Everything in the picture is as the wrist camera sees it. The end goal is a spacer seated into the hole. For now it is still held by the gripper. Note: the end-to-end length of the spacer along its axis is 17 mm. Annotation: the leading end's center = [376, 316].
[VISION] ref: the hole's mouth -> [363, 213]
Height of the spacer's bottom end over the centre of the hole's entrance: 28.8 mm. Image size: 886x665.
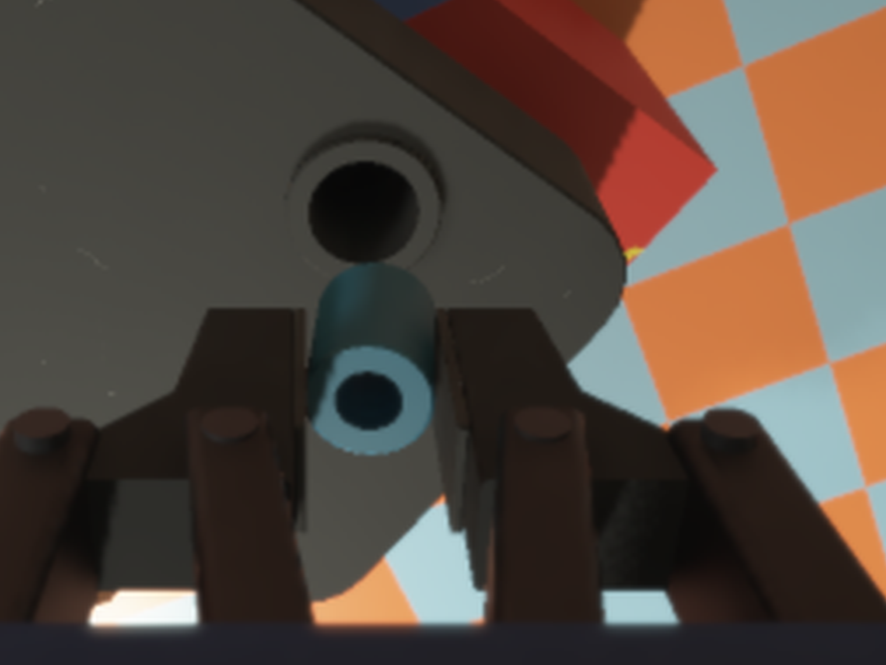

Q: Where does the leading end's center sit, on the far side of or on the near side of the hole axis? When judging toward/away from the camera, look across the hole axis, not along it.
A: Near side
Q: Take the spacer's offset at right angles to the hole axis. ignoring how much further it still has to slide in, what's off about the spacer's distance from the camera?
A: it's too close
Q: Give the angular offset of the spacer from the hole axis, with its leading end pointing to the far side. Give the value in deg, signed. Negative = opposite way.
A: 1
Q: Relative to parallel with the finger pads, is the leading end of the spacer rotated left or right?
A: Right
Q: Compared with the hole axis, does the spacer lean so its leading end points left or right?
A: Right
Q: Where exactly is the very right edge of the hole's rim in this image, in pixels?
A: [419, 207]
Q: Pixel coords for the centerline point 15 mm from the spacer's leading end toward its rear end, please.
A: [369, 389]
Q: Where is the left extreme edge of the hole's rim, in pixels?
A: [308, 219]
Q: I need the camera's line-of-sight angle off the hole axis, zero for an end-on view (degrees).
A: 24°
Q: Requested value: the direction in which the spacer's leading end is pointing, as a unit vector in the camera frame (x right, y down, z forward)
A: [0.09, -0.51, 0.86]
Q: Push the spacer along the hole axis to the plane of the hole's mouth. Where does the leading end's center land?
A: [365, 208]
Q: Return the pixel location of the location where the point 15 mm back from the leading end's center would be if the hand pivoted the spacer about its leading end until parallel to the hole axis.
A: [383, 389]
